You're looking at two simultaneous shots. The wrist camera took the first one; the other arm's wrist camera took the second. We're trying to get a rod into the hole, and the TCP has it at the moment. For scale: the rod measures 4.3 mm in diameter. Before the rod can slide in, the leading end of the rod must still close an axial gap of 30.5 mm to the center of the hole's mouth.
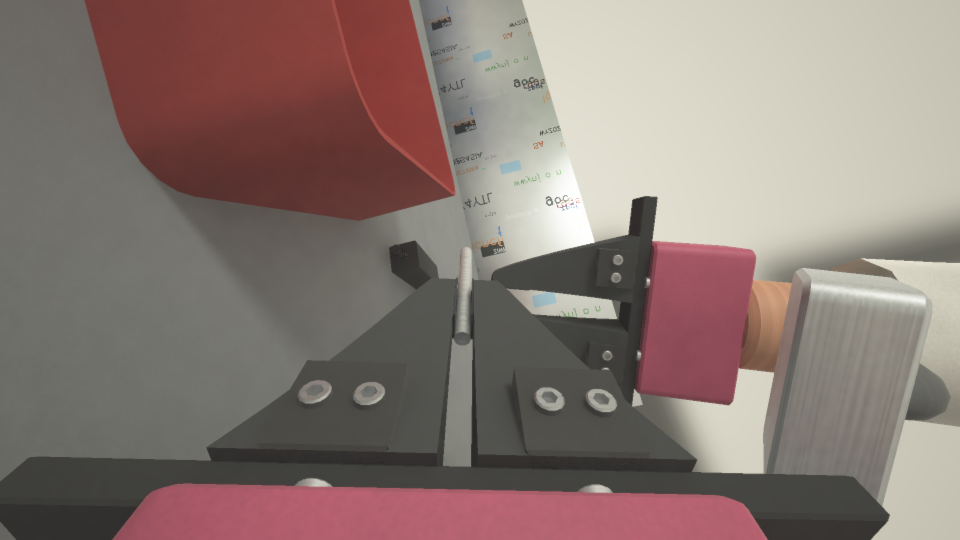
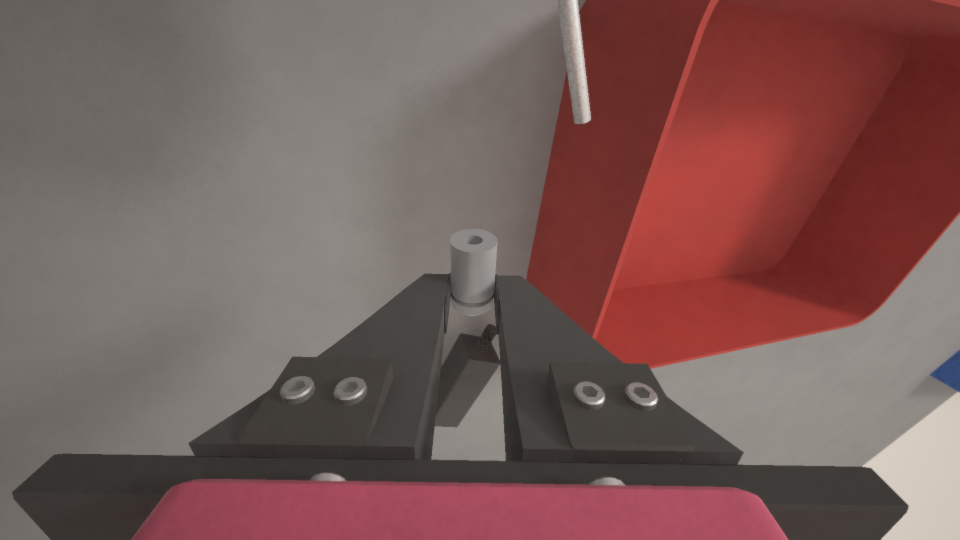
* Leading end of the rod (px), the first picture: [466, 252]
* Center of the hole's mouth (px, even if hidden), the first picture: [491, 306]
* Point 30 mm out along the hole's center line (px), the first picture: [489, 324]
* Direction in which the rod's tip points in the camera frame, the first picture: [-0.01, -0.44, 0.90]
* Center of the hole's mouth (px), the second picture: [473, 239]
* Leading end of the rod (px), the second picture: [582, 120]
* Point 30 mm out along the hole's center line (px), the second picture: [476, 130]
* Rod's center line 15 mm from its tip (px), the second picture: [574, 58]
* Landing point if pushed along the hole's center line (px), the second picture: [564, 224]
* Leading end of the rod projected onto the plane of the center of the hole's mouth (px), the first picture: [472, 246]
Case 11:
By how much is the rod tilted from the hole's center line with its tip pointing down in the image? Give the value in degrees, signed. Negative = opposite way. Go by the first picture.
-19.0
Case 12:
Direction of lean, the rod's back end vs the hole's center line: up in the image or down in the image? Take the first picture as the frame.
Down
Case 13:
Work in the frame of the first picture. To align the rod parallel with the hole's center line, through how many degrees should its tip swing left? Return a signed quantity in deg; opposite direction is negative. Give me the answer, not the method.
-4.0
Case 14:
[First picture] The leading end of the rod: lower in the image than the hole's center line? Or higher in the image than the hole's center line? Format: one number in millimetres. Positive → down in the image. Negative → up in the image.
-28.5
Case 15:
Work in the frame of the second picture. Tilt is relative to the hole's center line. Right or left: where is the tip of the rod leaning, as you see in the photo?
right
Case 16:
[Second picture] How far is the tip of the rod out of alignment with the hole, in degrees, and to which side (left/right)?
17.8 degrees, right
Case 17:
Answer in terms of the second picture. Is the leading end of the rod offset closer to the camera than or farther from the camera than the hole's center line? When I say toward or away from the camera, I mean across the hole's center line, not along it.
Farther
